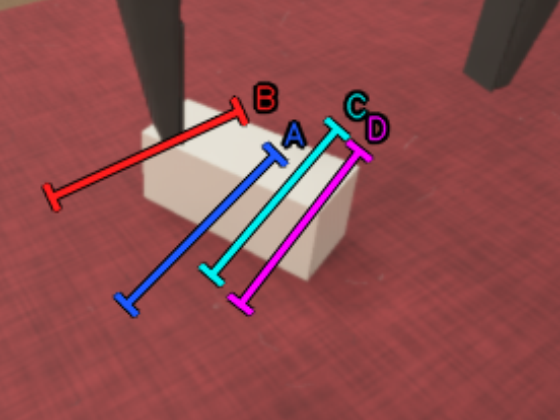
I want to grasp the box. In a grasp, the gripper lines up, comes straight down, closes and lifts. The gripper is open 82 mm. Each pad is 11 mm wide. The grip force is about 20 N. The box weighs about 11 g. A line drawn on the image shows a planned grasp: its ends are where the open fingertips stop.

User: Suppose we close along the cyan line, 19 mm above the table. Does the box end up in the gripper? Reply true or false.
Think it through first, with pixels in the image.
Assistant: Open fingertips: (211, 275) and (337, 128)
Way in: clear.
The fingers overlap it by 9 mm from their tips.
Width at the pads: 25 mm
Once gripped, the pads press on it head-on.
Weight: about 11 g
Center of mass: (242, 182), 15 mm horizontally from the middle of where it's gripped
The pads can hold that.
Answer: true
